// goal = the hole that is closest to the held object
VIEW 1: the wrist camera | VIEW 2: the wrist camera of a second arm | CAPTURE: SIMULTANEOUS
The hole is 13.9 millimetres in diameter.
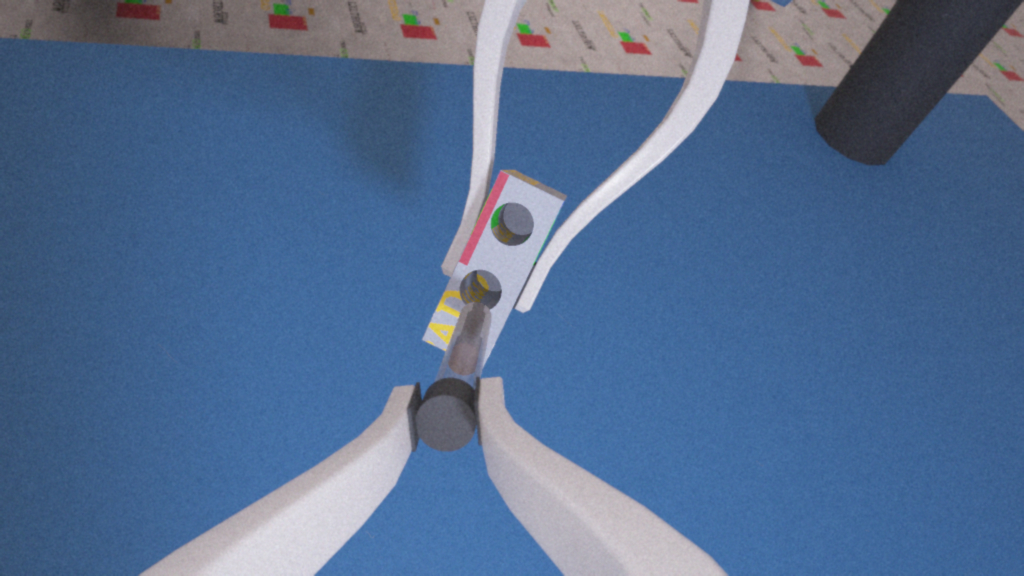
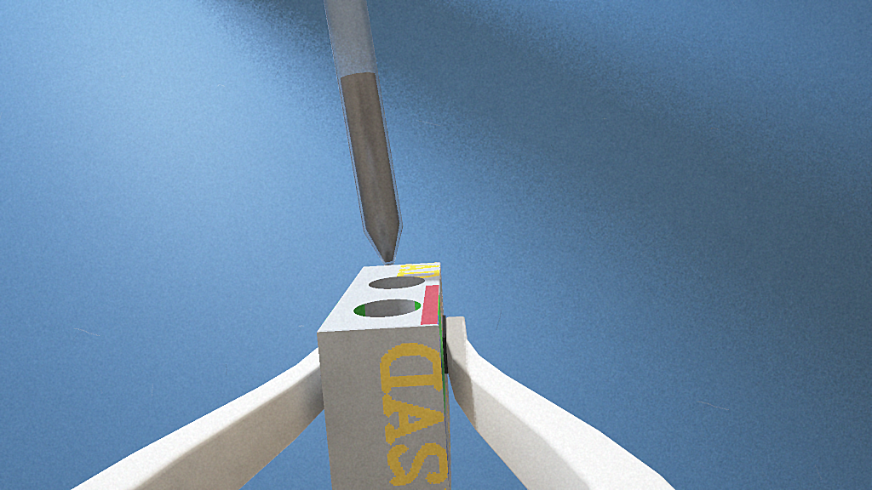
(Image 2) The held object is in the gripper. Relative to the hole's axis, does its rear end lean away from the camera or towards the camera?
Away
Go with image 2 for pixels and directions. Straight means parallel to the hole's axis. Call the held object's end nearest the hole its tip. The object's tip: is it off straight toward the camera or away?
Toward, by 2°.
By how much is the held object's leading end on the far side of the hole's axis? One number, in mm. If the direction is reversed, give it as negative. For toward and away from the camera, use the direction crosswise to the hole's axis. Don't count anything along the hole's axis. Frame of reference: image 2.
5.4
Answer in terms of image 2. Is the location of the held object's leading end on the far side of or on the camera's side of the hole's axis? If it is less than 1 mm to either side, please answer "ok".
Far side
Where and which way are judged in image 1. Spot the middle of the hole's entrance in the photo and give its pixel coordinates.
x=480, y=290
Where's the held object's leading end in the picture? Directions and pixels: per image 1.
x=477, y=309
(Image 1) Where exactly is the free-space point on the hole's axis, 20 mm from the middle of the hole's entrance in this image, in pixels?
x=470, y=302
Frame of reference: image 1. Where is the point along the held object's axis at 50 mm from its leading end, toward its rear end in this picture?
x=462, y=363
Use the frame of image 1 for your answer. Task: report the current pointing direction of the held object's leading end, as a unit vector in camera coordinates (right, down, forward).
[0.03, -0.24, 0.97]
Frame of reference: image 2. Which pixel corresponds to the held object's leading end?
x=389, y=264
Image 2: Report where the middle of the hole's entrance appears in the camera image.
x=396, y=282
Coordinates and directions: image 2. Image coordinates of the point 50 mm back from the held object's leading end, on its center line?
x=355, y=63
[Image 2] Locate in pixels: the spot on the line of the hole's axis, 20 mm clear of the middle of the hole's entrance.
x=390, y=201
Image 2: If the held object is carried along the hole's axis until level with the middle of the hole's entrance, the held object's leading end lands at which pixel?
x=390, y=278
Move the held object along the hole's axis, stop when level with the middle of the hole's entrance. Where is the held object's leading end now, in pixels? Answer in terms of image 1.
x=479, y=307
